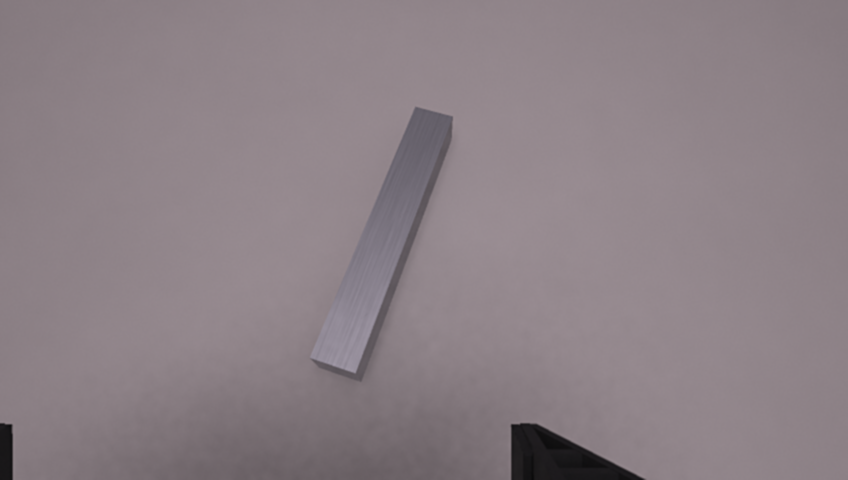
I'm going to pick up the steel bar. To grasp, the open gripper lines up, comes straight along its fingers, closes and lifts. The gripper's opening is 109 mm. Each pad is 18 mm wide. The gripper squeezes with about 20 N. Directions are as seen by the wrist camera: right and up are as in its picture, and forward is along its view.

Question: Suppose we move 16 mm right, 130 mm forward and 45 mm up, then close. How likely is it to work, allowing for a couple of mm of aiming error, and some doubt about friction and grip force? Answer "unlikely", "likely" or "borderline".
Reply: unlikely
